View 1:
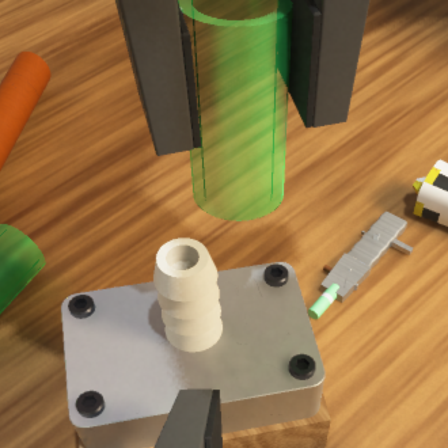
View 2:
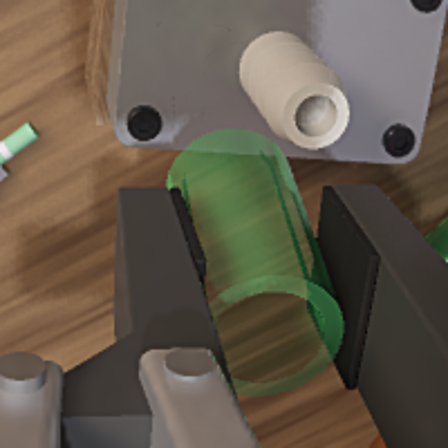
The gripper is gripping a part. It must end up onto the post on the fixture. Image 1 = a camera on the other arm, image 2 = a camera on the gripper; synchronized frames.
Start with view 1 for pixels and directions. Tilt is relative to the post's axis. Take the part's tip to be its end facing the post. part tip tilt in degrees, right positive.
-2

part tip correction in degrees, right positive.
2

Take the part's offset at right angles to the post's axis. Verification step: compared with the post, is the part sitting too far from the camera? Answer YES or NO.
YES

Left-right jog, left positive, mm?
13.5 mm

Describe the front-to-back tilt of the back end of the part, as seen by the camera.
Leaning away from the camera
